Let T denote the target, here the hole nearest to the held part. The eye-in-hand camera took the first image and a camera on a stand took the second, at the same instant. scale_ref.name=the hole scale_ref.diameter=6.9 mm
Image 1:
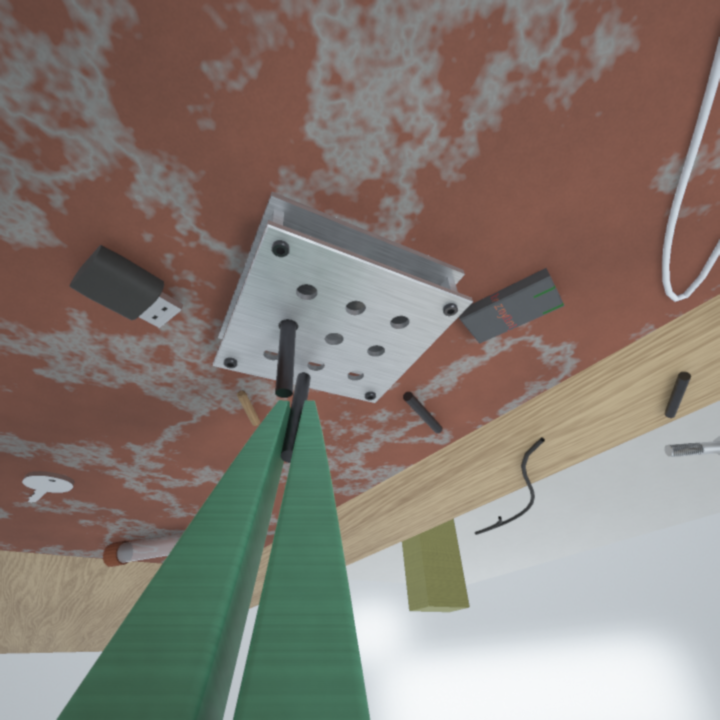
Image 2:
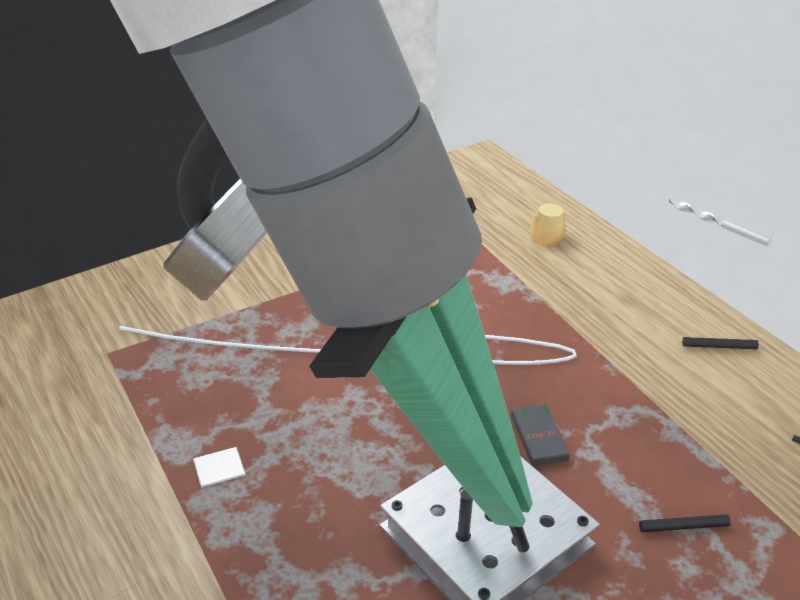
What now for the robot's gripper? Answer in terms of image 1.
Swing the held part's tail end 4.7 degrees right and 18.8 degrees to the far side, pivoting on its tip. Shift the held part 4.5 mm right and 3.8 mm to the near side. Then slide it straight in.
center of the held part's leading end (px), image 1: x=303, y=377
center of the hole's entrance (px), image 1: x=315, y=365
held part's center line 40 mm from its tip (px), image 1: x=290, y=452
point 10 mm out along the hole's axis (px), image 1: x=315, y=387
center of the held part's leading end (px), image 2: x=523, y=547
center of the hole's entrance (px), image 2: x=519, y=540
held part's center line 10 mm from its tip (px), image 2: x=517, y=532
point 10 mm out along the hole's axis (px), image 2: x=521, y=526
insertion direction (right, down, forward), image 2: [-0.02, 0.78, 0.63]
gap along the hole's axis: 3.2 mm
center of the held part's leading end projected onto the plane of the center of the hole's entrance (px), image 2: x=522, y=552
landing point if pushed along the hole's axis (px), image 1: x=304, y=371

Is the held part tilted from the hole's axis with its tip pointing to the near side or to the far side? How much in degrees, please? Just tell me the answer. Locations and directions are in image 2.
near side, 1.1 degrees
